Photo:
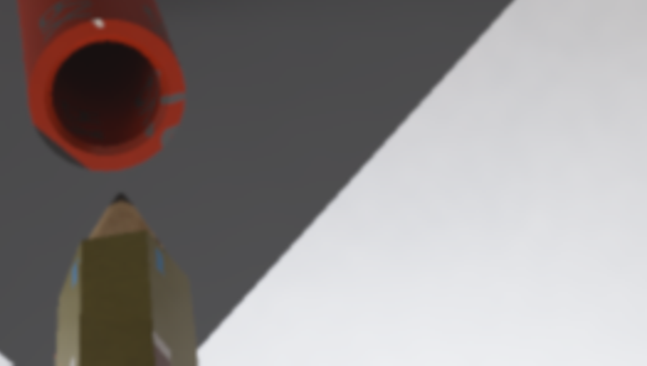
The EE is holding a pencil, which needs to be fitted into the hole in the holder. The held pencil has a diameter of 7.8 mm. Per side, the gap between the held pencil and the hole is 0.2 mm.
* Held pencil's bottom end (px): [121, 198]
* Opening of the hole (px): [106, 95]
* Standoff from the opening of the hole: 15.0 mm
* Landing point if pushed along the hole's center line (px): [104, 124]
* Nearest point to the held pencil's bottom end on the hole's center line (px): [123, 167]
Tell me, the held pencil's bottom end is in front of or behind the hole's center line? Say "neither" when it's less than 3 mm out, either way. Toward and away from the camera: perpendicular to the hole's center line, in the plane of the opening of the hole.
neither
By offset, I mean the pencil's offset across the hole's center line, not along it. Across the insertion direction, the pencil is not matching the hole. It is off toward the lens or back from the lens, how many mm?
Back from the lens, 2.1 mm.
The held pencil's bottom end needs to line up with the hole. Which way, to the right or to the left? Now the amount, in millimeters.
0.6 mm right
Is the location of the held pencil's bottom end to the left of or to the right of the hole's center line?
Left
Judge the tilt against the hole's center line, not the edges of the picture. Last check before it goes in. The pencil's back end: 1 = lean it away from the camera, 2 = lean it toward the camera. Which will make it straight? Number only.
1
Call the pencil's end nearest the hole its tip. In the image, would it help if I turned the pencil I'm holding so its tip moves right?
No
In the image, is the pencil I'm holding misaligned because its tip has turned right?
Yes
